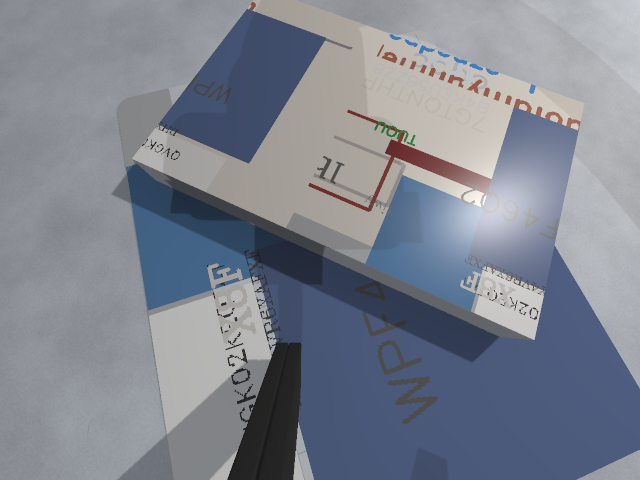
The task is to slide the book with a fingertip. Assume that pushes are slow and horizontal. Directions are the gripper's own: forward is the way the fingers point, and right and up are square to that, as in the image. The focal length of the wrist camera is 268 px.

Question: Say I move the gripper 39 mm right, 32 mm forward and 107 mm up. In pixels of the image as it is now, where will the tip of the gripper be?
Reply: [370, 142]

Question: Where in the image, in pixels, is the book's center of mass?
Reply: [367, 142]

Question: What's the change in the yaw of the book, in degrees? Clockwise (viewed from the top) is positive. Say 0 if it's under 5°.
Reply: 0

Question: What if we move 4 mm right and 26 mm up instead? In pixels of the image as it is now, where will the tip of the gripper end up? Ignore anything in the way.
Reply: [299, 308]
